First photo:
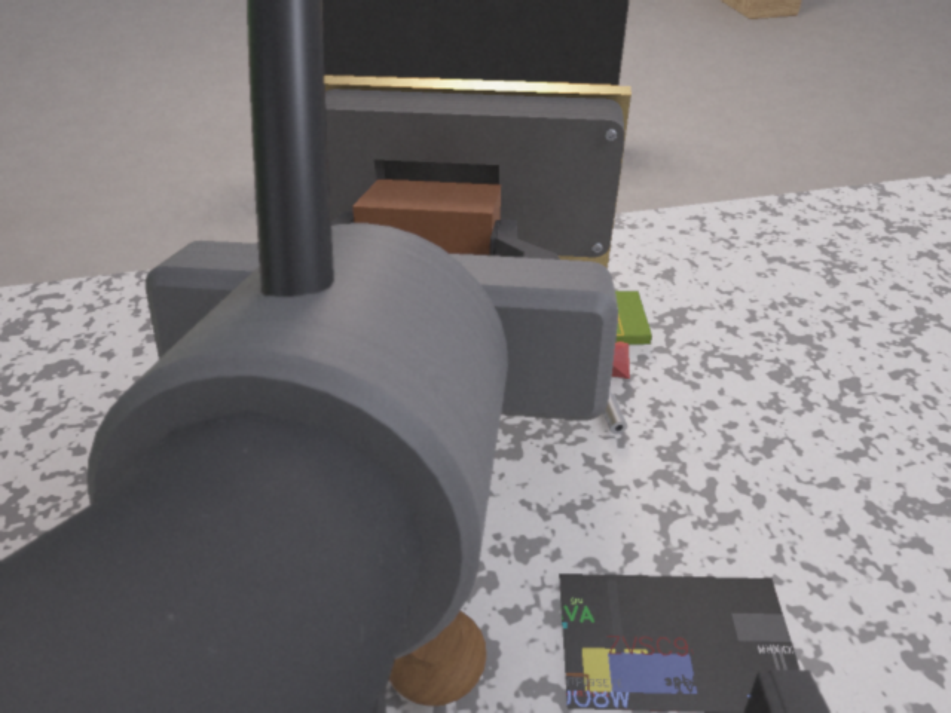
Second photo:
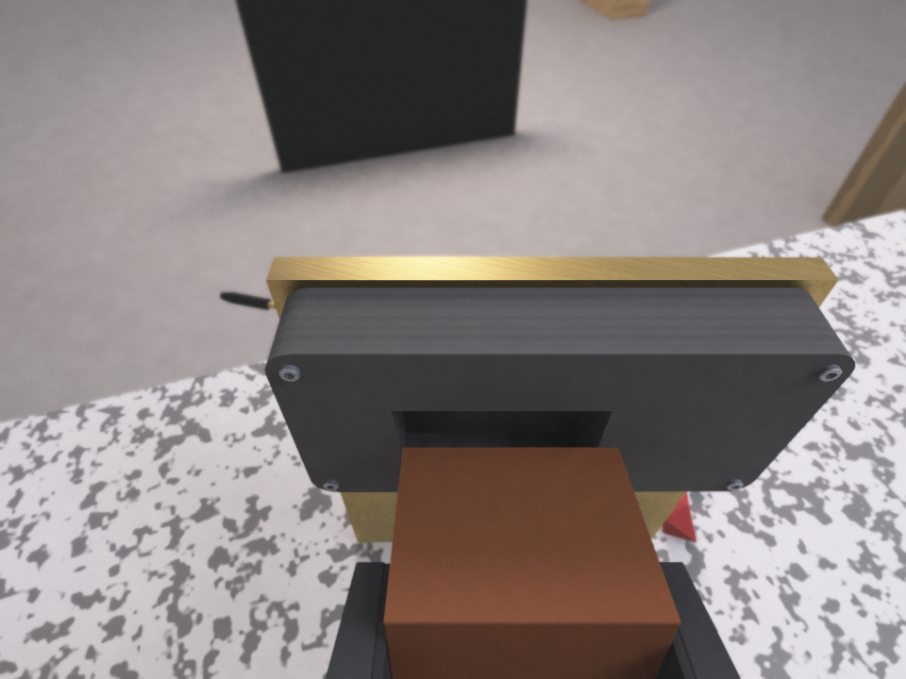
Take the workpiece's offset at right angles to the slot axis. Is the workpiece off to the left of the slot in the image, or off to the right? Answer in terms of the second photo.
It's off to the right.
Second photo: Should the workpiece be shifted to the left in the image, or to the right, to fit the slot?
It should be shifted to the left.
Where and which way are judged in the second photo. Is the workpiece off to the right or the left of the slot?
It's off to the right.
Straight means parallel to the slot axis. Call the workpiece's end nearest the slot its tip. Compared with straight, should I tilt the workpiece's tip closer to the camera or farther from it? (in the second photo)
Closer to the camera.
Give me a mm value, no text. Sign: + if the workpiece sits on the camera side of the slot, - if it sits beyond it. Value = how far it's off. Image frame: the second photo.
-4
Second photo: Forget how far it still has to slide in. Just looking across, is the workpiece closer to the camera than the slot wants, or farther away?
farther away
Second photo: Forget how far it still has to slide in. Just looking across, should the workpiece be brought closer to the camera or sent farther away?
closer
